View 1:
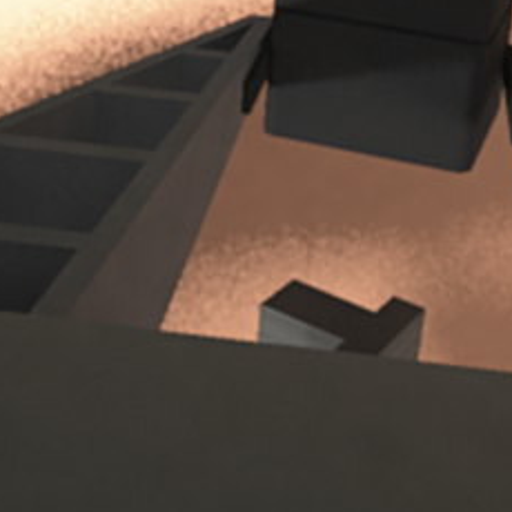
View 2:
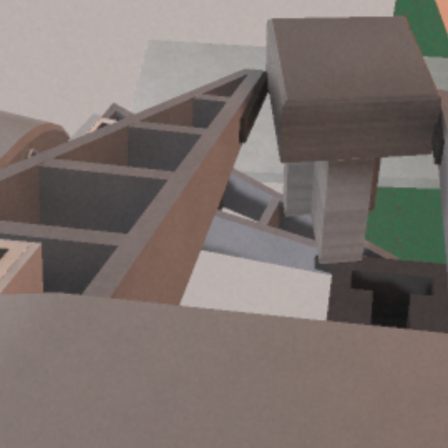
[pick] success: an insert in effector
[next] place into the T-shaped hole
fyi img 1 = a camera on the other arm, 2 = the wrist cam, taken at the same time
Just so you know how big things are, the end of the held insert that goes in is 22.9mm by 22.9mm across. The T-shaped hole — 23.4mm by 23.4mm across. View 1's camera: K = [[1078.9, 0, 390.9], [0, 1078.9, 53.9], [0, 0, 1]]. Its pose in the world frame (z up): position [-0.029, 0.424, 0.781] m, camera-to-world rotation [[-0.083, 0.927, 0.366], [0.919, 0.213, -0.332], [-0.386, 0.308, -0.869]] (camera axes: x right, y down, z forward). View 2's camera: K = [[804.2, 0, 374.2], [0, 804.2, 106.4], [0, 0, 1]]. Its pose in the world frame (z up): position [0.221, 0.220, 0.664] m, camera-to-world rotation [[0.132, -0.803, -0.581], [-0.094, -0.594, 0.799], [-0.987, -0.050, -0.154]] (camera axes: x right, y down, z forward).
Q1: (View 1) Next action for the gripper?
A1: Turn the insert 14° clockwise, as seen from its rear end. Move the insert 5.5 mm right and 16.0 mm away from the camera. Then slide it straight in.
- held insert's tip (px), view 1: (333, 314)
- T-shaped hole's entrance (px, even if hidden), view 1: (388, 117)
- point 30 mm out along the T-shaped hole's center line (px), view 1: (370, 271)
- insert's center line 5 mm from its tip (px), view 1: (331, 340)
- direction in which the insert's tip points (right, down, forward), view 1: [0.11, -0.93, -0.34]
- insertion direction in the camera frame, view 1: [0.11, -0.95, -0.31]
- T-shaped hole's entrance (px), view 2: (391, 305)
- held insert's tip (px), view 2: (333, 227)
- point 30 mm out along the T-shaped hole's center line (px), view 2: (400, 227)
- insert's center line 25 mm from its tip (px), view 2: (340, 151)
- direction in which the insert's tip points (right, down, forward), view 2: [-0.10, 0.80, 0.60]
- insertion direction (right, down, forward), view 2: [-0.07, 0.80, 0.59]
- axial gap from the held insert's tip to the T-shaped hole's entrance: 29.8 mm
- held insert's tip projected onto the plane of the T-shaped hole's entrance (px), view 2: (329, 306)
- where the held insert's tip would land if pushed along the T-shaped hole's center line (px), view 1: (351, 150)
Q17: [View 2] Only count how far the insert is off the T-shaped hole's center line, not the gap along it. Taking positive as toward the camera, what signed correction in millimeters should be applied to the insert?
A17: -1.9 mm
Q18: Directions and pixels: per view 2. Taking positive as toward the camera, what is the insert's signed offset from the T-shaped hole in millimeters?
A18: +1.9 mm
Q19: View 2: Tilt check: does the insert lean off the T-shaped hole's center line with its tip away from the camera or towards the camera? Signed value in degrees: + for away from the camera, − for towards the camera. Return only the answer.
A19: 1
